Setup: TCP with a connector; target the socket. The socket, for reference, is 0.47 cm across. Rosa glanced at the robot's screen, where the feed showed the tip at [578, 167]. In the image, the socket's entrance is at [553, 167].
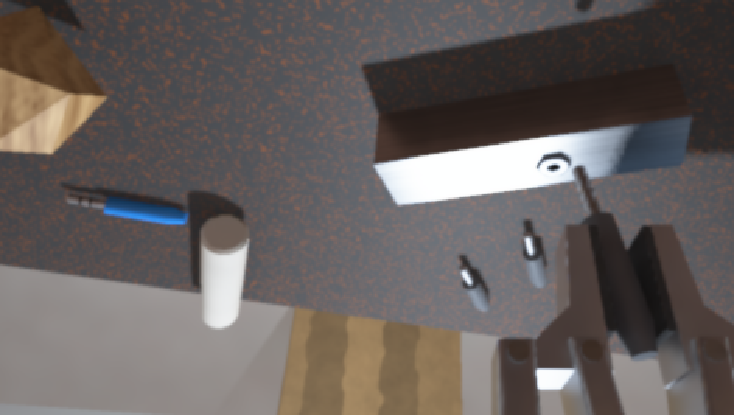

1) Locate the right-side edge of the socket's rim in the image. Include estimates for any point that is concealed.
[561, 166]
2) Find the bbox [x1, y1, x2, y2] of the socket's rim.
[545, 163, 561, 172]
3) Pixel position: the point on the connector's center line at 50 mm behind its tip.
[639, 340]
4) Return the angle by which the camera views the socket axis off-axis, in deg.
55°
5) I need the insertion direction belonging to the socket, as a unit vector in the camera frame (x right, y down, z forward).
[0.00, -0.81, 0.58]
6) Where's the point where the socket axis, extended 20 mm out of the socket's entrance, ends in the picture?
[562, 224]
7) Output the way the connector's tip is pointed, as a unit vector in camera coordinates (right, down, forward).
[-0.13, -0.79, 0.60]
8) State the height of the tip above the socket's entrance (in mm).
6.9 mm
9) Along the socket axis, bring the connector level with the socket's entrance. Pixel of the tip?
[574, 148]
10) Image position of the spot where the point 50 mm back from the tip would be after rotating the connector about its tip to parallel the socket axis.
[610, 344]
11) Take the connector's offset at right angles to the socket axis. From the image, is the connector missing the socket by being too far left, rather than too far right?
No
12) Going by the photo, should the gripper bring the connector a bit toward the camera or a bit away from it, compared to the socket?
A bit away from the camera, 7.9 mm.
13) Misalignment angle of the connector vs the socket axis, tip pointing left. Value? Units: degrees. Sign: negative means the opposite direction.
+7
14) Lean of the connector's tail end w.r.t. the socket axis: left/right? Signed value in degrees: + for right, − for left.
+7
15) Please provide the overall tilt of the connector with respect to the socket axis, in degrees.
7°
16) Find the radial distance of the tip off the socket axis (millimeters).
10.5 mm
